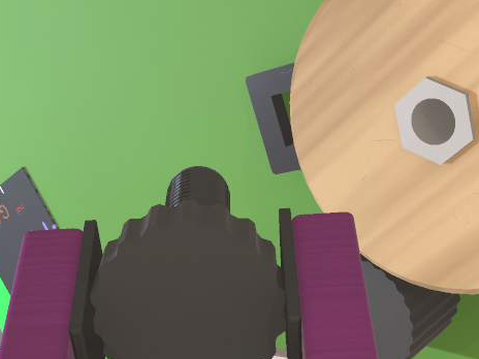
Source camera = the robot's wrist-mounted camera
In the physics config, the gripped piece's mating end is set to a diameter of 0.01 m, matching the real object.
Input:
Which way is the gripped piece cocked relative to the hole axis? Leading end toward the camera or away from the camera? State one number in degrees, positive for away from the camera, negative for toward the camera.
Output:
30
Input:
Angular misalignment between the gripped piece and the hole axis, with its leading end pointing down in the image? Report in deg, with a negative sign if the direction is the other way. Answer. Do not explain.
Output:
-18
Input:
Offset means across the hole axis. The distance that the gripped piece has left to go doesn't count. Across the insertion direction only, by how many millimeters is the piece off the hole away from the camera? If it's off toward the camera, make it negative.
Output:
-4.6 mm
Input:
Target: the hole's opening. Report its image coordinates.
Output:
(433, 121)
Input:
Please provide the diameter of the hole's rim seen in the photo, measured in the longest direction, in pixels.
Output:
48 px
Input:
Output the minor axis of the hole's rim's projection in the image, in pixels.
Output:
43 px
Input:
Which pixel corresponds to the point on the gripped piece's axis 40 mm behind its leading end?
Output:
(188, 308)
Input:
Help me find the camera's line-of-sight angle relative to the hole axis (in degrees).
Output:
28 degrees
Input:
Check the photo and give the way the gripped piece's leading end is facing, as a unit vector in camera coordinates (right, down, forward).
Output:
[0.02, -0.40, 0.92]
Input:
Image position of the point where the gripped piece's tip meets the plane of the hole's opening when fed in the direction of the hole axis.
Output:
(436, 84)
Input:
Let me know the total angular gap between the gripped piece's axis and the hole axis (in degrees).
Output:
35 degrees
